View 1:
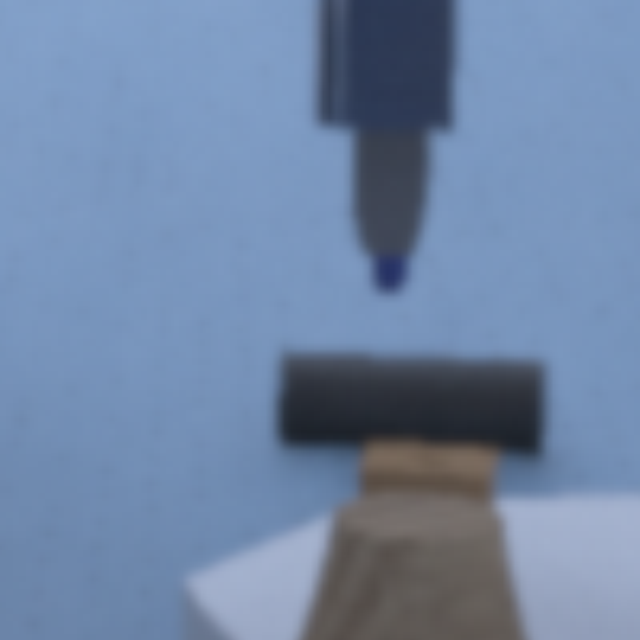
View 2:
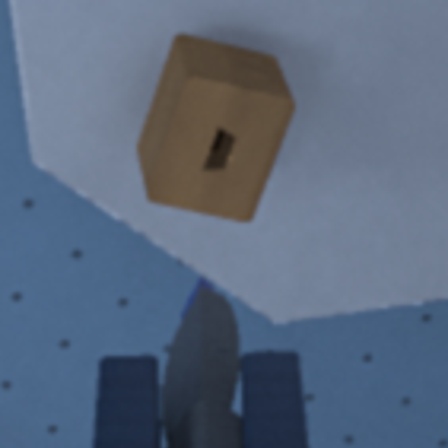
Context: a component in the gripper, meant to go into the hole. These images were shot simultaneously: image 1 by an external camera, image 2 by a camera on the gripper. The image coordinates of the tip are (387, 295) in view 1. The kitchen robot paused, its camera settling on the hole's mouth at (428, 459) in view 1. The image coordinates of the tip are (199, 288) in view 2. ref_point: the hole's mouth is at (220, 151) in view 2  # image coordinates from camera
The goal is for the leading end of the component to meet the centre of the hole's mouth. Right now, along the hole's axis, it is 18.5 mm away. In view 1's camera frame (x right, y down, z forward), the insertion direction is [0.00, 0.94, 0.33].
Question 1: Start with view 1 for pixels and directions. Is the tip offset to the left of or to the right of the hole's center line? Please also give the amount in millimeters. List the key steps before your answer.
Tip at (387, 295), hole at (428, 459)
Gap along the axis ≈ 18.5 mm
Pushed straight in, it lands at (381, 450)
Its miss has a component of 46.9 px to the left
Scale that way ≈ 8.6 px/mm
Offset = 46.9 / 8.6 = 5.5 mm
Answer: Left, 5.5 mm

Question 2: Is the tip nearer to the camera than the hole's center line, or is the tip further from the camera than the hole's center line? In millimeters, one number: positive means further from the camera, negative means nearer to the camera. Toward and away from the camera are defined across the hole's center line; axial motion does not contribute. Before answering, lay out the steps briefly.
View 1: tip at (387, 295), hole at (428, 459)
View 2: tip at (199, 288), hole at (220, 151)
Let g be the gap along the axis, d the offset away from view 1's camera, and s the offset to the right in view 1
s ≈ -5.5 mm
In view 1 it looks 18.8 mm out along the axis: 0.97 g + 0.26 d = 18.8
In view 2 it looks -5.8 mm across the axis (right is positive): -0.89 d + 0.45 s = -5.8
Solving: g = 18.4 mm, d = 3.7 mm
Answer: 3.7

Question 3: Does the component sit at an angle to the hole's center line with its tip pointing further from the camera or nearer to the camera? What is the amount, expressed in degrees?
Nearer, 7°
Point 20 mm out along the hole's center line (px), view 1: (434, 290)
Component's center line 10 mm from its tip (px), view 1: (389, 207)
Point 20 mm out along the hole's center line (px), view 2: (251, 251)
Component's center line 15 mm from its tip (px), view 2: (200, 377)
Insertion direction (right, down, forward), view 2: [-0.15, -0.46, 0.87]
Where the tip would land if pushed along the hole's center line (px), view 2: (175, 193)
